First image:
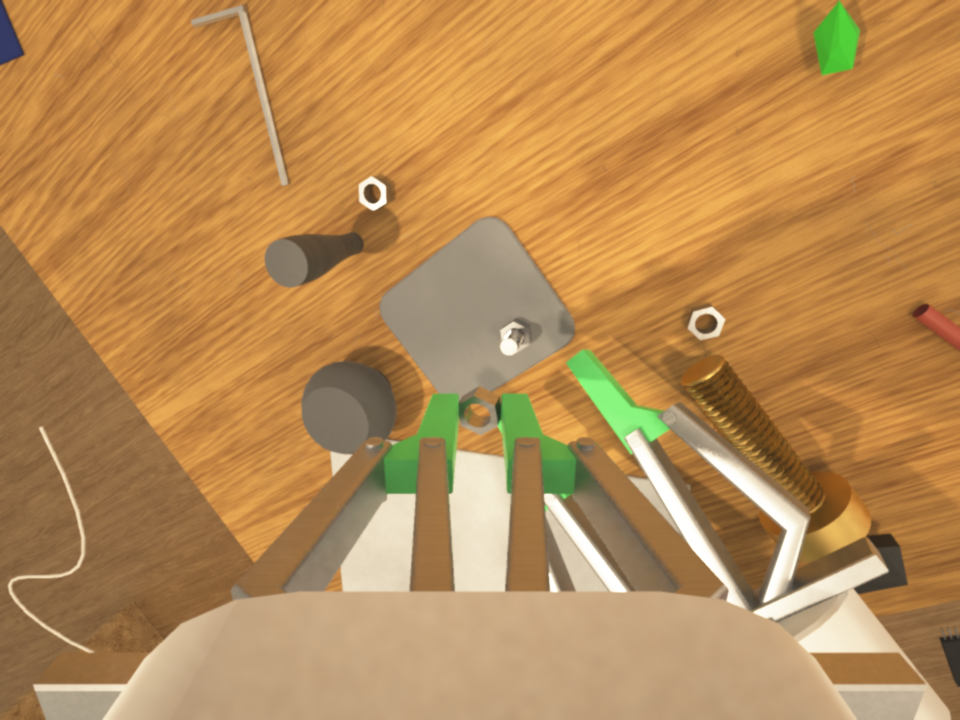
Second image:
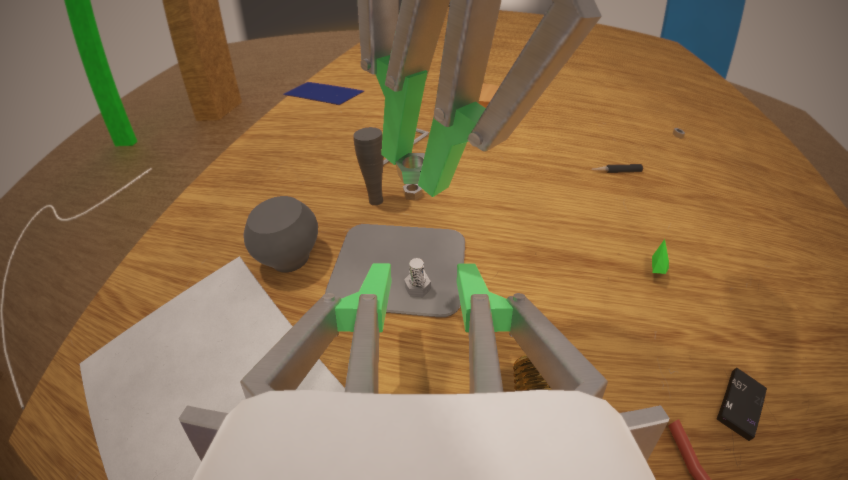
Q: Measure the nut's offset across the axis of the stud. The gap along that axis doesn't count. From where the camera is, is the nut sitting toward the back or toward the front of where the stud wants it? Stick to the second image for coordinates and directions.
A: front
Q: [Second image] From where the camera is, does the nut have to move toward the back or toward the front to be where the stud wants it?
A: back
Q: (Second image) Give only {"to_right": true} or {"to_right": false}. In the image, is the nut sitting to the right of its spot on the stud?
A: {"to_right": true}
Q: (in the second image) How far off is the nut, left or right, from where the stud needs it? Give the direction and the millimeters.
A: 1.4 mm right
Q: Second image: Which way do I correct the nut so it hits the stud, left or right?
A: left
